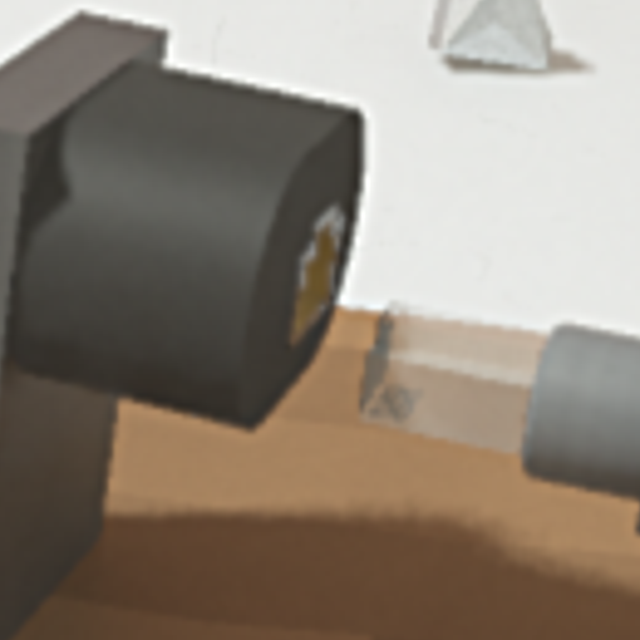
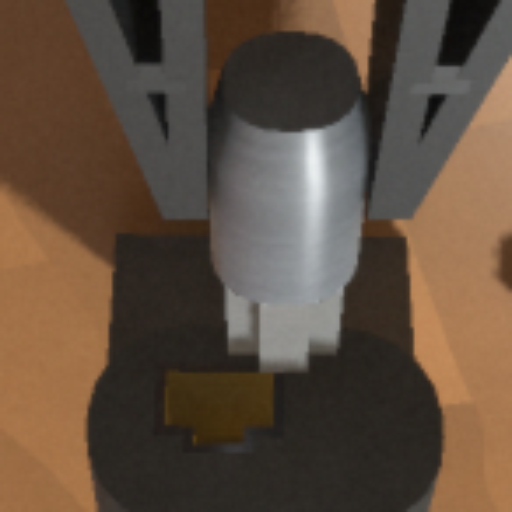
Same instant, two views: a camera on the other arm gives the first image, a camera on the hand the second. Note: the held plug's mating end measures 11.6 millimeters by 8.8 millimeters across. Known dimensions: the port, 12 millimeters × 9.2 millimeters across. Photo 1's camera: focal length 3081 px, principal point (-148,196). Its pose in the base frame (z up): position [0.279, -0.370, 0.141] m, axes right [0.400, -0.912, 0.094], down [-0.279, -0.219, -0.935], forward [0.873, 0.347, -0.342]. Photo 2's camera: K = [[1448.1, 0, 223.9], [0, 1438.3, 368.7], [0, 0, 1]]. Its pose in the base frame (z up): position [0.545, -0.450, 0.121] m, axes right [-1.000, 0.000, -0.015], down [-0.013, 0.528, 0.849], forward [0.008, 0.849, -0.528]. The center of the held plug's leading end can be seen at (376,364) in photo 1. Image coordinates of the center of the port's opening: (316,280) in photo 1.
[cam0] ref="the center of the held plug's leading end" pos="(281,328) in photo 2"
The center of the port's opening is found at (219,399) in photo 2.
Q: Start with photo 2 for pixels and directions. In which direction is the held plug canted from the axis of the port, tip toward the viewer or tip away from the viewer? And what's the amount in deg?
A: away, 2°

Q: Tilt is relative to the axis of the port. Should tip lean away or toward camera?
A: toward

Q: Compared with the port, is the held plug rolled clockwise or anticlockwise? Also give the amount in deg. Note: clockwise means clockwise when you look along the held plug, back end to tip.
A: anticlockwise, 1°

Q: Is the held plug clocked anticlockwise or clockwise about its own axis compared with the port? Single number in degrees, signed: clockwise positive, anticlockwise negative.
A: -1

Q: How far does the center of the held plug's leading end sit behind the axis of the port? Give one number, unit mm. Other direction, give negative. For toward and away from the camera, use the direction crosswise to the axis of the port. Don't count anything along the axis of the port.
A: 4.2

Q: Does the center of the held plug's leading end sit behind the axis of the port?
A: yes
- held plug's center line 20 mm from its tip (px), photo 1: (596,410)
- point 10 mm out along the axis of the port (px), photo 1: (420,305)
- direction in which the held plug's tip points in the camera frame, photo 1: [-0.92, -0.18, 0.34]
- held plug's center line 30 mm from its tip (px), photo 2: (288,154)
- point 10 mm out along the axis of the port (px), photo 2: (219,350)
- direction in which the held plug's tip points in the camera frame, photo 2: [0.02, 0.50, 0.87]
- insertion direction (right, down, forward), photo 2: [0.00, 0.53, 0.85]
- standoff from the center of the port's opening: 8.2 mm
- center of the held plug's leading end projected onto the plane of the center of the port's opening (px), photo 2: (279,368)
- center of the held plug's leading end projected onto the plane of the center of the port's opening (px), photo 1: (290,343)

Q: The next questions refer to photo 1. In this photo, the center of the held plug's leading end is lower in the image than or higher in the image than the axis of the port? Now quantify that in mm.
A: lower, 6.3 mm

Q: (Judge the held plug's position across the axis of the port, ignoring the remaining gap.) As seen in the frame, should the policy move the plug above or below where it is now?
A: Above

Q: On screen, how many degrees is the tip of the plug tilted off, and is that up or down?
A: 2°, down
